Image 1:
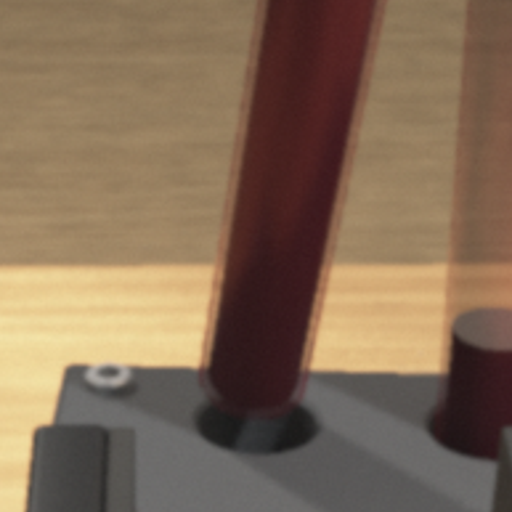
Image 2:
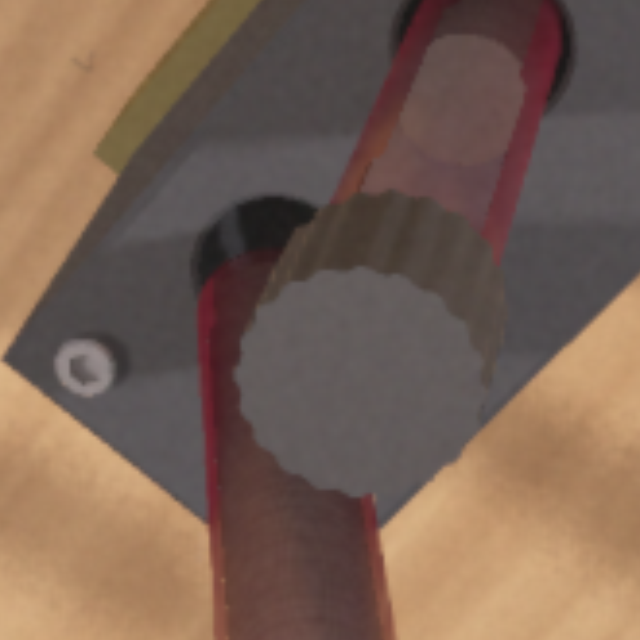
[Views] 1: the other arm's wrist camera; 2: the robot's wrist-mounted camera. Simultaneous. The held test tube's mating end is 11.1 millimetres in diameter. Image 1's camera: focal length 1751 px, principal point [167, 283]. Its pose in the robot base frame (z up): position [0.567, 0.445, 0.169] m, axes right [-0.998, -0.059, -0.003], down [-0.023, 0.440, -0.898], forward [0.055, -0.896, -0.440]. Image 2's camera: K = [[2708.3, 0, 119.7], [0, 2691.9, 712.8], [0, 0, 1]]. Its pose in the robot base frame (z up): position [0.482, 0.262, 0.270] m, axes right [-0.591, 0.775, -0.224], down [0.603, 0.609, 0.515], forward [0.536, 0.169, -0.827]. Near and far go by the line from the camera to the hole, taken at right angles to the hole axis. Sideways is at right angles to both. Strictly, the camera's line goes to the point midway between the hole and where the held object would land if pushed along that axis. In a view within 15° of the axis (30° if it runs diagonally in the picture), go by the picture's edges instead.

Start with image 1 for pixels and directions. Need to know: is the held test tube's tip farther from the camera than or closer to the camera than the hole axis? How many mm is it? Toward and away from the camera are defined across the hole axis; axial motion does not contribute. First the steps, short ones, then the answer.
Image 1: leading end at [250, 388], hole at [257, 420]
Image 2: leading end at [268, 310], hole at [276, 276]
Let g be the gap along the axis, d the offset away from image 1's camera, and s the offset to the right in image 1
s ≈ -0.8 mm
In image 1 it looks 3.3 mm out along the axis: 0.86 g + 0.51 d = 3.3
In image 2 it looks 0.5 mm across the axis (right is positive): -0.96 d + 0.27 s = 0.5
Solving: g = 4.3 mm, d = -0.7 mm
=> 0.7 mm closer

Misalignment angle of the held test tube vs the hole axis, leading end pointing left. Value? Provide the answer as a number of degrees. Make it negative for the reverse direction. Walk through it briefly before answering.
Leading end at [250, 388]
30 mm back along its center line: [295, 144]
If it were straight, that would be at [256, 114]
The difference has a component of 39.4 px right
At about 10.62 px/mm, that's 39.4 / 10.62 = 3.7 mm
Its back end leans asin(3.7 / 30) = 7° that way, so its leading end points left
=> 7

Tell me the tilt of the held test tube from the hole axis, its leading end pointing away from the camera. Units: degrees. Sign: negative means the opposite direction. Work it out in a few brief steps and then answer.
If it were straight, the held test tube would be seen about 60° from end-on
It's seen about 50° from end-on
Its back end leans 60 - 50 = 10° closer to the camera, so its leading end points farther from the camera
=> 10
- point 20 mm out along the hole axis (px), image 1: [261, 246]
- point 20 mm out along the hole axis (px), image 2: [227, 381]
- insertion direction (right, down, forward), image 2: [0.22, -0.52, 0.83]
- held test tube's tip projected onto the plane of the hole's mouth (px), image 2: [278, 289]
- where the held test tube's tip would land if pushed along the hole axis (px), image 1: [249, 423]

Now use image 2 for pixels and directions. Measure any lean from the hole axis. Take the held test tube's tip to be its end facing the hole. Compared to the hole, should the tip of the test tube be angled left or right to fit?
Right.

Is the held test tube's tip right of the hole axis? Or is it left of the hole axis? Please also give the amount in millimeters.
0.5 mm right
